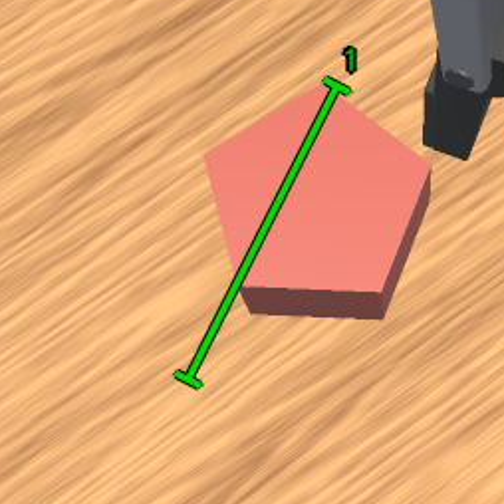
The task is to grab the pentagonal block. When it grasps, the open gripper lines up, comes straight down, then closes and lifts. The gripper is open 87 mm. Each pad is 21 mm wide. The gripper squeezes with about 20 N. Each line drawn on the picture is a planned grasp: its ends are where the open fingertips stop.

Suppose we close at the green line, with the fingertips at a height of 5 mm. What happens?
It's held firmly, and lifts cleanly.
